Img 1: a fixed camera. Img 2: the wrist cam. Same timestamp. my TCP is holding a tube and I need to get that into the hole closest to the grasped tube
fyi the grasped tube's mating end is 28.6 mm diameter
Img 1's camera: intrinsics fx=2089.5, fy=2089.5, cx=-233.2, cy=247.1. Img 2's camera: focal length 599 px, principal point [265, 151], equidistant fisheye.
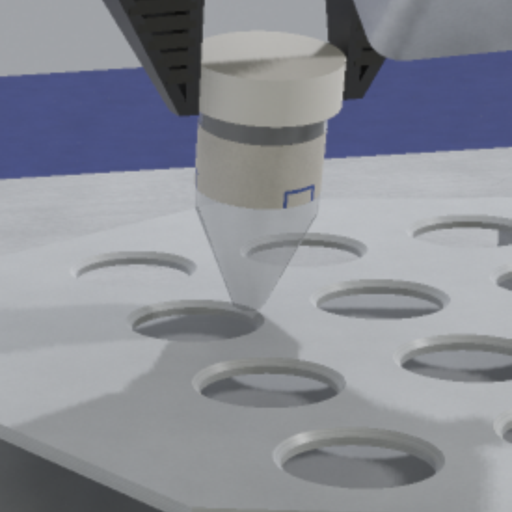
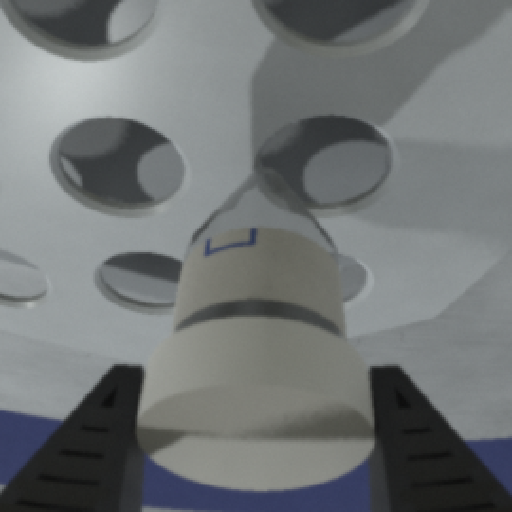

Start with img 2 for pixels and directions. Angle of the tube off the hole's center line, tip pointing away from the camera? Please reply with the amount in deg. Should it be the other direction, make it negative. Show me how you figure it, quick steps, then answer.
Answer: If it were straight, the tube would be seen about 47° from end-on
It's seen about 38° from end-on
Its rear end leans 47 - 38 = 9° toward the camera, so its tip points away from the camera
Final answer: 9

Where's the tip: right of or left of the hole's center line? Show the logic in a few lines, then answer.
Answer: Tip at [264, 180], hole at [327, 170]
Gap along the axis ≈ 2.0 mm
Pushed straight in, it lands at [264, 174]
Its miss has a component of 62.4 px left
Scale that way ≈ 4.57 px/mm
Offset = 62.4 / 4.57 = 13.7 mm
Final answer: Left
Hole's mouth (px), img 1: [194, 320]
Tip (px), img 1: [248, 304]
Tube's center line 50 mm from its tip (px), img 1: [263, 107]
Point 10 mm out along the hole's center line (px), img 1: [193, 279]
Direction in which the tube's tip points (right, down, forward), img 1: [0.02, 0.91, 0.41]
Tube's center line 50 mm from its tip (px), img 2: [257, 375]
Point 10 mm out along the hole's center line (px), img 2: [330, 205]
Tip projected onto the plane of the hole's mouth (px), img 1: [248, 312]

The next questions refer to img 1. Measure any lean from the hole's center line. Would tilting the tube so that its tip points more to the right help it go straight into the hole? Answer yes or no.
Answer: yes

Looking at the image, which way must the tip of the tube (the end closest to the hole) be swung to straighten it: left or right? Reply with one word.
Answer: right
